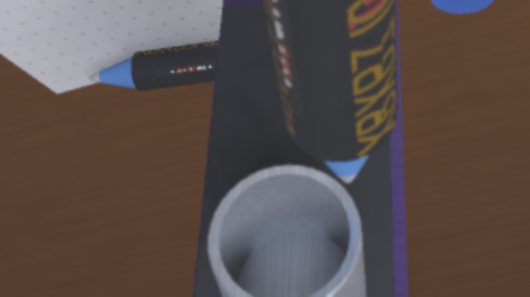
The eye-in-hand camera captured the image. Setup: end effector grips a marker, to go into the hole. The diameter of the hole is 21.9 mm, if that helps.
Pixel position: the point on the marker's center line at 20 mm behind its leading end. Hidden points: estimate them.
(342, 121)
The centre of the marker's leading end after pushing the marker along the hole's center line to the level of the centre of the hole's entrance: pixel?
(348, 181)
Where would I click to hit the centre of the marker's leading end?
(347, 178)
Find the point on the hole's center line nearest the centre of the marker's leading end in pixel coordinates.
(284, 231)
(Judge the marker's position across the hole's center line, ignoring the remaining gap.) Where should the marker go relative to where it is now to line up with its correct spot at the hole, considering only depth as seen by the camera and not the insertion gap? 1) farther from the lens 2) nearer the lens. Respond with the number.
2
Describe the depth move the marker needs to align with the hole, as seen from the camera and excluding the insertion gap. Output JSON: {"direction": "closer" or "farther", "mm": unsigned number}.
{"direction": "closer", "mm": 7.4}
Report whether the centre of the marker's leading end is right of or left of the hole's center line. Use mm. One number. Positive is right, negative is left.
11.8
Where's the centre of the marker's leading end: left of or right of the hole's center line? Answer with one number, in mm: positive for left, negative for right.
-11.8
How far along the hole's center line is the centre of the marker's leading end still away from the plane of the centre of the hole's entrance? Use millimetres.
1.5 mm
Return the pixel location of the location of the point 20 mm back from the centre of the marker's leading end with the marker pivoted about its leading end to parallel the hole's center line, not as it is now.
(342, 121)
